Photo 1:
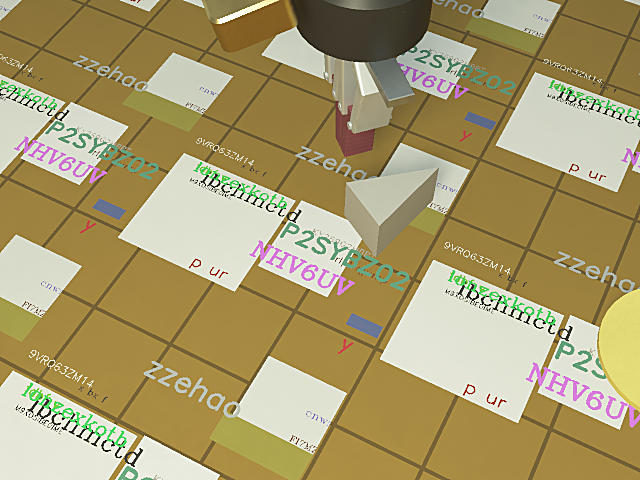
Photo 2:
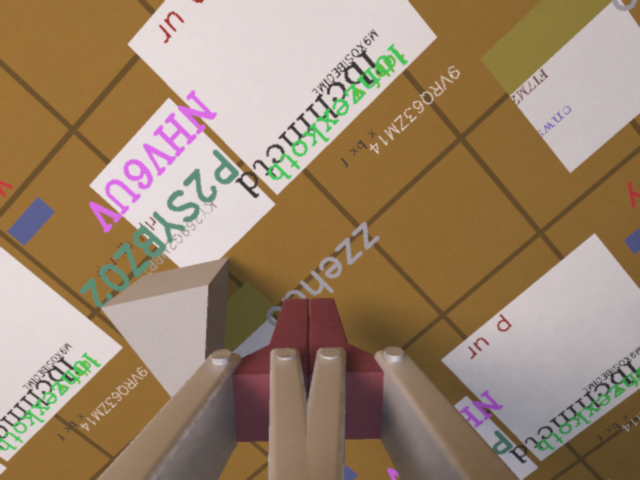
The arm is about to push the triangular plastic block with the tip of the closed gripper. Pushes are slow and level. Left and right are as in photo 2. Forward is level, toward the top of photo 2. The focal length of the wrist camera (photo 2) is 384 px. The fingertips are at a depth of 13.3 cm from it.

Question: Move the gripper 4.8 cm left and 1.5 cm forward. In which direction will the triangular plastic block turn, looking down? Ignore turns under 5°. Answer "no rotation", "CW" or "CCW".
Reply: CCW

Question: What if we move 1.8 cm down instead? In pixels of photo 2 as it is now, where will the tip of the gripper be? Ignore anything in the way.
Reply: (309, 302)
